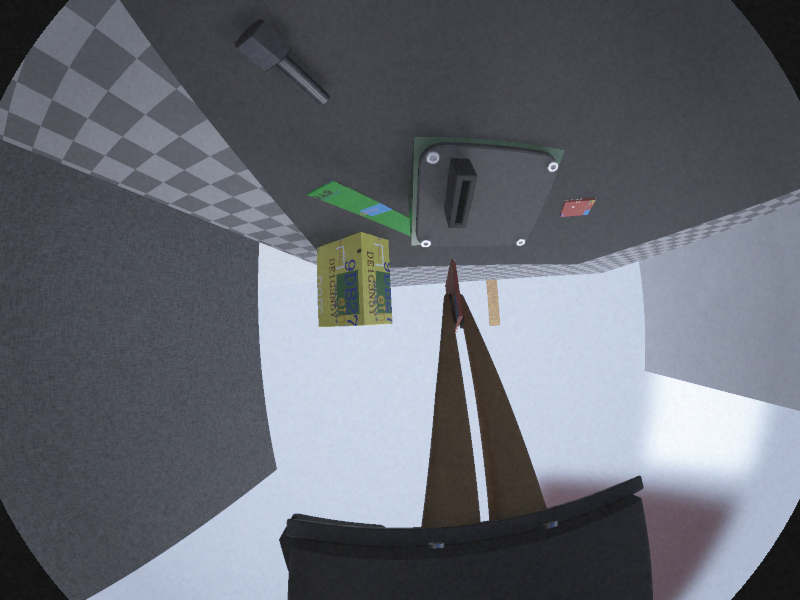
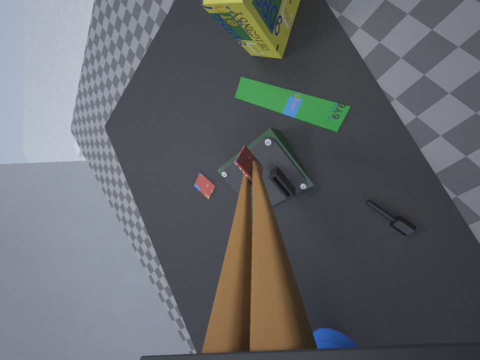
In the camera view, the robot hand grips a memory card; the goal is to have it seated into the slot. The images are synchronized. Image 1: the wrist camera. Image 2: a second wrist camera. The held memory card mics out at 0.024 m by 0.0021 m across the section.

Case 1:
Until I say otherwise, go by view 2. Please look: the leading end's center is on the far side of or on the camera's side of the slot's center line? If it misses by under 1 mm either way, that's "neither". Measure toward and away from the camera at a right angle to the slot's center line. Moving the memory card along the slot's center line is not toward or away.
Camera's side

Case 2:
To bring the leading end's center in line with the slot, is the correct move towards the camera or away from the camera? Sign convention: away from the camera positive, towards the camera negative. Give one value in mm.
27.9

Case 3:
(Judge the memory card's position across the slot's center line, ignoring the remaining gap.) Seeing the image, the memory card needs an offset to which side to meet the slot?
The right

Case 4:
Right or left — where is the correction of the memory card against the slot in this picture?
Right

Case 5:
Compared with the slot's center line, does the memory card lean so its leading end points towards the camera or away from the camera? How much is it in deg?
Away, 2 deg

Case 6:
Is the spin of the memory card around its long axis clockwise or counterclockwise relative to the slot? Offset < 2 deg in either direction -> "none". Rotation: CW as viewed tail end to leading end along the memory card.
none

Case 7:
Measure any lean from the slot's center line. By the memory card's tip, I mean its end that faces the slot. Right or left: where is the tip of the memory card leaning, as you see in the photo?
left
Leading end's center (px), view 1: (449, 273)
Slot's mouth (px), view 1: (462, 204)
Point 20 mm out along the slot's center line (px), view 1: (472, 236)
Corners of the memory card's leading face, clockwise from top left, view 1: (450, 258), (455, 258), (448, 285), (445, 285)
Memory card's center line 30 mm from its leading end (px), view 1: (455, 324)
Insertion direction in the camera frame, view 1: [-0.06, -0.86, 0.51]
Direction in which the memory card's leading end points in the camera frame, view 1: [-0.01, -0.86, 0.50]
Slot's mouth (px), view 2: (282, 187)
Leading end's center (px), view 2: (253, 156)
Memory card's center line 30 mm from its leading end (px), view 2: (247, 173)
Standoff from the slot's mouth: 7.9 mm
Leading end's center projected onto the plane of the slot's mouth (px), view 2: (255, 153)
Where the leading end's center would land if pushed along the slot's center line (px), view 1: (447, 261)

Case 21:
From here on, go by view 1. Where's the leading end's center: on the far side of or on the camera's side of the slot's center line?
Far side

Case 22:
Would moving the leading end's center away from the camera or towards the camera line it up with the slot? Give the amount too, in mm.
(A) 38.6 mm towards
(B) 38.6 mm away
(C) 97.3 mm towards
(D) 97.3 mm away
A
